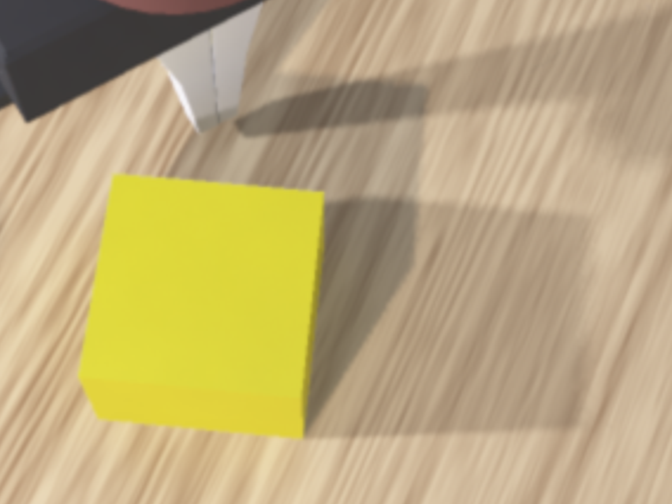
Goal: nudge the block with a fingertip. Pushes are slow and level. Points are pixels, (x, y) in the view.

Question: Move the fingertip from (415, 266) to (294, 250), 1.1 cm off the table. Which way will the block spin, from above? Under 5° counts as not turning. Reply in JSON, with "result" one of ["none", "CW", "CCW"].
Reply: {"result": "CCW"}
